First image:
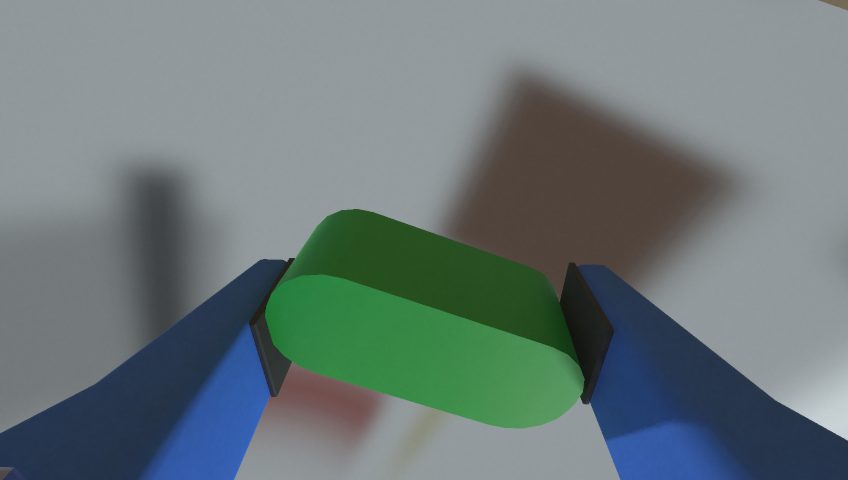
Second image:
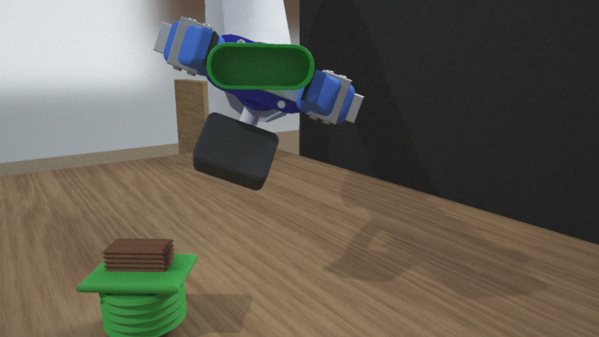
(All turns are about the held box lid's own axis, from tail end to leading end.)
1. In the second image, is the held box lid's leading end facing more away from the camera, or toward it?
Toward
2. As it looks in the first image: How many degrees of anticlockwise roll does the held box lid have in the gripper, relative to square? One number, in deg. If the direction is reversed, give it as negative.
-19.1
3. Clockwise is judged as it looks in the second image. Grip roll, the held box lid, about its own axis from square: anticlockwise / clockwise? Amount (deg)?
Anticlockwise, 19.1°
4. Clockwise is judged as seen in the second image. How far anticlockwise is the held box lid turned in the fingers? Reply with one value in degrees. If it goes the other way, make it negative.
19.1
